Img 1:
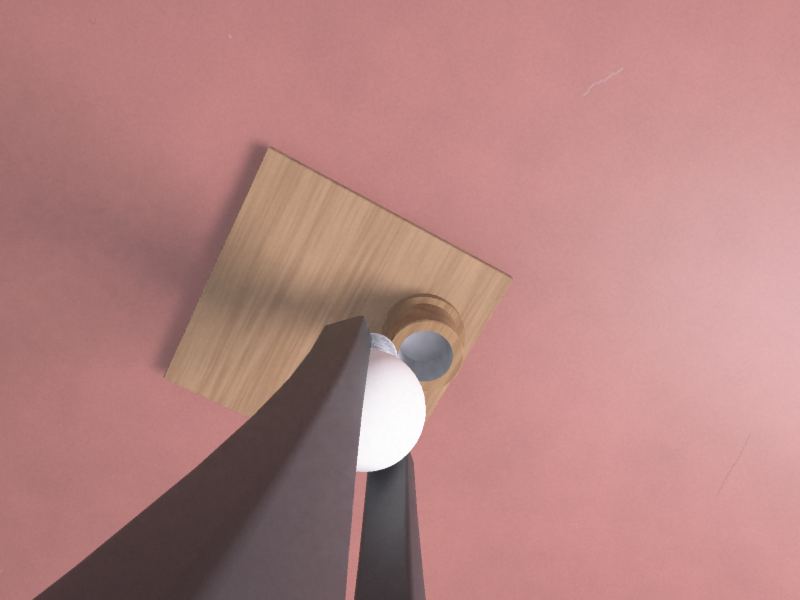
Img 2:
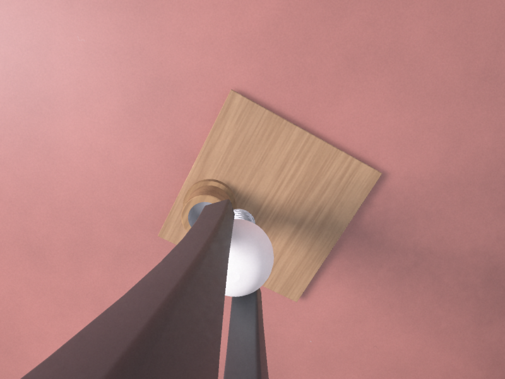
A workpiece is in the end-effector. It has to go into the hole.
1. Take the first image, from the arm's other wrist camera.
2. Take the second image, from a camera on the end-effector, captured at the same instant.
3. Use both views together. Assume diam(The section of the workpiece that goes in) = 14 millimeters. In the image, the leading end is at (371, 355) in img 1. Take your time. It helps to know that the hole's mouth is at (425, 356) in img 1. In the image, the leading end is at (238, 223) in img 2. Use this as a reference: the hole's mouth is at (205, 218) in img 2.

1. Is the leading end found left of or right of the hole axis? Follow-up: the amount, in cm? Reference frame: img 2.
Right, 1.4 cm
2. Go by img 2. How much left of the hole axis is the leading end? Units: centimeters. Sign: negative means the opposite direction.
-1.4
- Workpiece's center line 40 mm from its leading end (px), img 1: (362, 432)
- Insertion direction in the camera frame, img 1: [0.00, -0.29, 0.96]
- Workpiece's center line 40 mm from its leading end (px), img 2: (234, 271)
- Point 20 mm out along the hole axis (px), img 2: (198, 238)
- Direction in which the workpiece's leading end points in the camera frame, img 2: [0.00, -0.29, 0.96]
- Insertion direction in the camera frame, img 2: [0.00, -0.29, 0.96]
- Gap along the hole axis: 0.3 cm
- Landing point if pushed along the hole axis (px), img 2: (239, 221)
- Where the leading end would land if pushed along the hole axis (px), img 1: (372, 352)
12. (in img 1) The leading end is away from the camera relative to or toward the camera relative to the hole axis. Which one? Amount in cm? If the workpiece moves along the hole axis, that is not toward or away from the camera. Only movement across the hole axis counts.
Toward, 0.1 cm
